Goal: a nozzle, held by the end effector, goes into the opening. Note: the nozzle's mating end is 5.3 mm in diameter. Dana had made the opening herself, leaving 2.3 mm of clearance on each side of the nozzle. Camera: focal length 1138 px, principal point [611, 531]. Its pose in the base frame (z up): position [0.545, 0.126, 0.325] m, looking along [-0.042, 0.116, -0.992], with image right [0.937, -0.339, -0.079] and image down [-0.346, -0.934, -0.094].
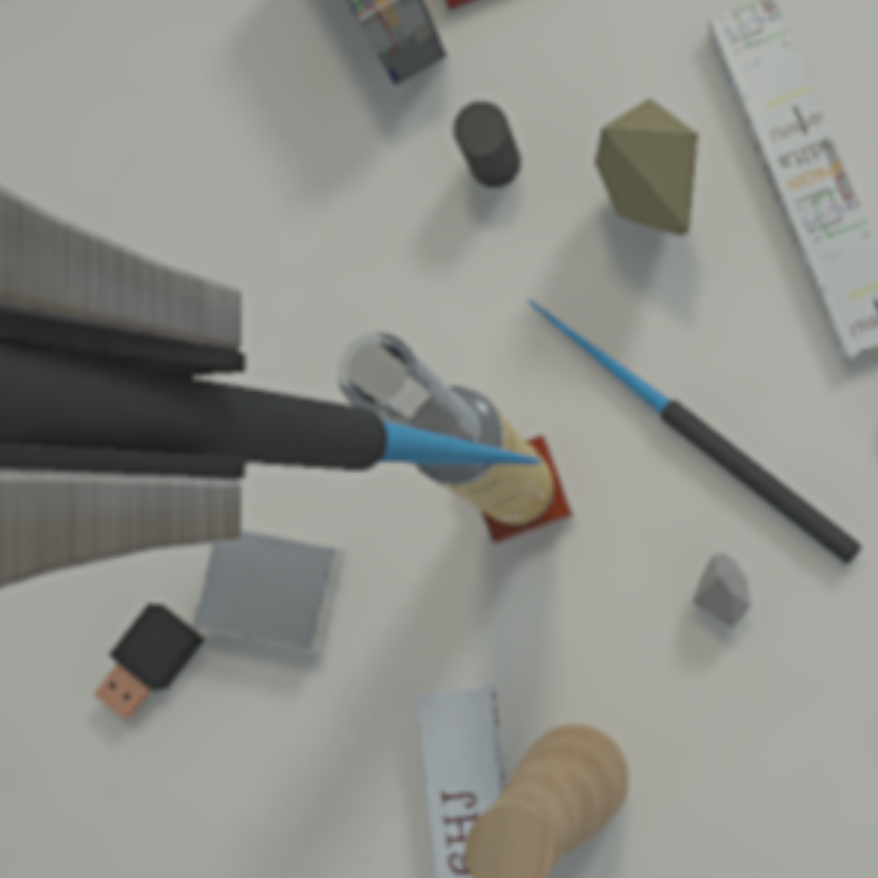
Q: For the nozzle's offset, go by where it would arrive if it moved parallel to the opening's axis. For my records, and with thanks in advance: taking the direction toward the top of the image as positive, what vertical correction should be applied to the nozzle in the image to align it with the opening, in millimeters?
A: +15 mm
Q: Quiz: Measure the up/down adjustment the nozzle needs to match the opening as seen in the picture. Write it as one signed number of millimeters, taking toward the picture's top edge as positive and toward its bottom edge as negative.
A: +15 mm
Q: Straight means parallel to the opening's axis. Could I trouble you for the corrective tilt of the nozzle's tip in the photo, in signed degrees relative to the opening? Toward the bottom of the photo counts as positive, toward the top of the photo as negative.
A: +5.8°
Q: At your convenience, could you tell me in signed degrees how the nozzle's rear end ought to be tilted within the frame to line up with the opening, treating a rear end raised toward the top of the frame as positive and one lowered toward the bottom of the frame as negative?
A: +5.8°
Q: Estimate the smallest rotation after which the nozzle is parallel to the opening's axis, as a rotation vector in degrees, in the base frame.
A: [-1, 15, 0]
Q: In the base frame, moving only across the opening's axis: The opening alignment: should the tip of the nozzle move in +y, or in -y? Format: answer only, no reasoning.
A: +y
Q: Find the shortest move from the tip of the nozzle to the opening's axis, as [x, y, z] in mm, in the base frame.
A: [-19.6, 23.2, 0.0]
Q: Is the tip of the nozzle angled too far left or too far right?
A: Too far right
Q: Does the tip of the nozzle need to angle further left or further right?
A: Further left
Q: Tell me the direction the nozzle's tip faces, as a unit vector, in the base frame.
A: [0.27, 0.01, -0.96]
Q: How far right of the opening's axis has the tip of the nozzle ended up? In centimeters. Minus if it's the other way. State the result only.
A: 2.6
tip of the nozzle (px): [537, 461]
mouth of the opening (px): [377, 372]
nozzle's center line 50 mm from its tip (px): [370, 440]
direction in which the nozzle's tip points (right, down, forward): [0.32, -0.01, 0.95]
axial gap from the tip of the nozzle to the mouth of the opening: 0.1 cm
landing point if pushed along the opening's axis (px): [538, 462]
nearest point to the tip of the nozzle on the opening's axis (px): [374, 370]
